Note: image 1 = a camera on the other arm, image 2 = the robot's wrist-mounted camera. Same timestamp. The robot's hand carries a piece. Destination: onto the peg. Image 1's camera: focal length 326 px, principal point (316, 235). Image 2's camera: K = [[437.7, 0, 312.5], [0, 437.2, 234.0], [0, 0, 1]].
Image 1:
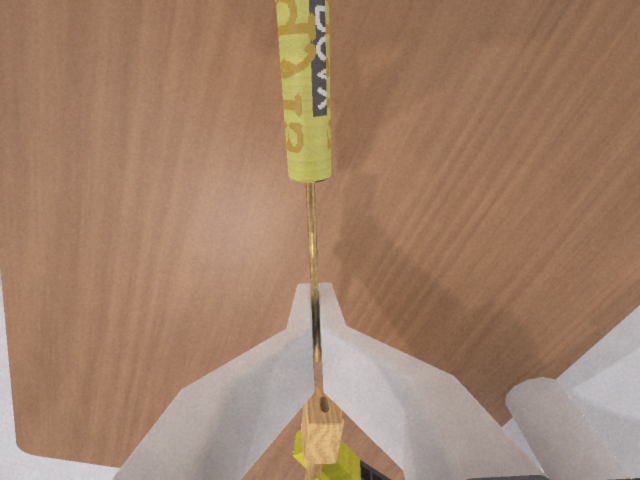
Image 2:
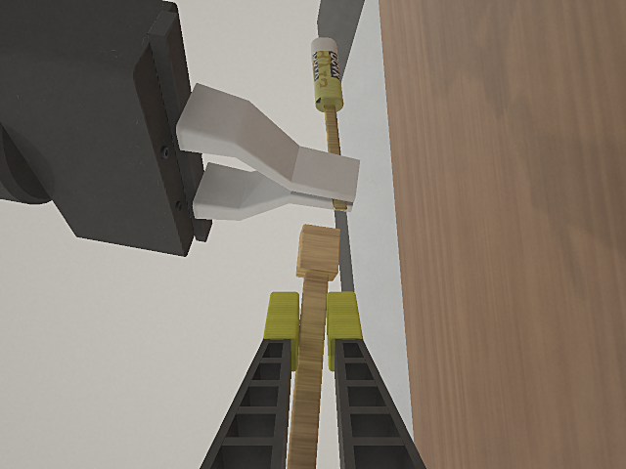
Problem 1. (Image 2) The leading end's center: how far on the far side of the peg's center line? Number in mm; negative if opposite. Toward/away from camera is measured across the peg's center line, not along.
-3.1

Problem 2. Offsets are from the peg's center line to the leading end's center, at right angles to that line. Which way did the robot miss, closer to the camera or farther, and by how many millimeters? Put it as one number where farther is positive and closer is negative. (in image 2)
-3.1 mm

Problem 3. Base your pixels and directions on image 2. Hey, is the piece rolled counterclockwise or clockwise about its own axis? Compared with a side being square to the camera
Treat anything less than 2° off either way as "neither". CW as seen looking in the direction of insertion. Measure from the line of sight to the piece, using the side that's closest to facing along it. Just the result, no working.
clockwise

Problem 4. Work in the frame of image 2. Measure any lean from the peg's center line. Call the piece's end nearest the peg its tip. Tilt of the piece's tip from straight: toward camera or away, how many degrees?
Toward, 7°

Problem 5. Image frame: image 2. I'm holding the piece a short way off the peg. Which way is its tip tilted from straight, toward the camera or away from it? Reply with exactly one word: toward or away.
toward

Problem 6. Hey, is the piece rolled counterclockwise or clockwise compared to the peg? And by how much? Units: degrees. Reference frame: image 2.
clockwise, 4°

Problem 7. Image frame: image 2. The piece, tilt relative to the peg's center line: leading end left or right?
right

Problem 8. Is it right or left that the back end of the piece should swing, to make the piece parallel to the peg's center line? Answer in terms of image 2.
right

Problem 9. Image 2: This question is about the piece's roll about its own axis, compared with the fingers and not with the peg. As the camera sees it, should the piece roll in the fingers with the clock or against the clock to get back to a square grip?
against the clock
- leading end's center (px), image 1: (324, 404)
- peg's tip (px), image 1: (317, 356)
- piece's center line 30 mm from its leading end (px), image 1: (313, 468)
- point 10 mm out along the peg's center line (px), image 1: (318, 377)
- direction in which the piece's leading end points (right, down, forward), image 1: [0.11, -0.93, -0.34]
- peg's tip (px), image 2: (340, 209)
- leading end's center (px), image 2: (319, 231)
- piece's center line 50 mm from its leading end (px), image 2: (309, 365)
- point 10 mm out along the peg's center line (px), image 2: (342, 230)
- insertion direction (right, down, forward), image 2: [-0.05, -0.84, 0.53]
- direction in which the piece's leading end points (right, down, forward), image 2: [0.08, -0.91, 0.41]
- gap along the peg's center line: 11.7 mm
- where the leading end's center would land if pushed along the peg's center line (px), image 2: (318, 207)
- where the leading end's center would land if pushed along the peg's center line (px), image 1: (323, 379)
